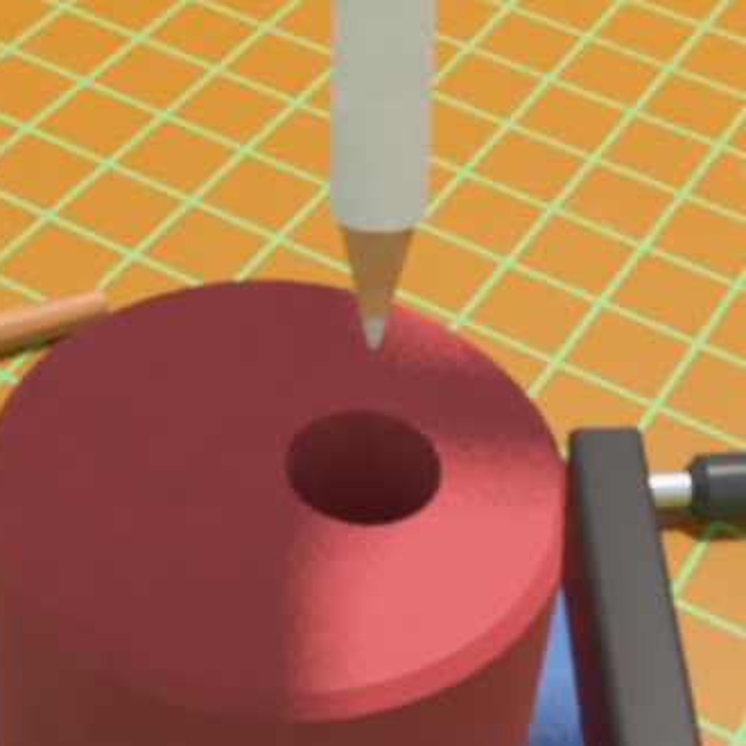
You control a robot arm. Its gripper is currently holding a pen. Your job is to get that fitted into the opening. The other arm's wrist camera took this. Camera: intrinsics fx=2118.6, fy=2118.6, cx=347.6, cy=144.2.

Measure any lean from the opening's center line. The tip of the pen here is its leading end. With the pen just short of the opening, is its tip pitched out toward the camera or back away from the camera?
Out toward the camera
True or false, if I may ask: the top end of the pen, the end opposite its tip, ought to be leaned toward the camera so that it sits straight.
True
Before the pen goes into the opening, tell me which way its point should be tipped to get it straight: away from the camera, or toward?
Away
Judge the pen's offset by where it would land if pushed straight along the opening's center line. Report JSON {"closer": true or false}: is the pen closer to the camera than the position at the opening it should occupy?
{"closer": false}
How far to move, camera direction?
12 mm toward the camera.
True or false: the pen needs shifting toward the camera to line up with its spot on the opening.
True
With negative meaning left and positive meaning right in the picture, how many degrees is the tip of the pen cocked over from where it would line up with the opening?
4.4°
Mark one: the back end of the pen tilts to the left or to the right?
left
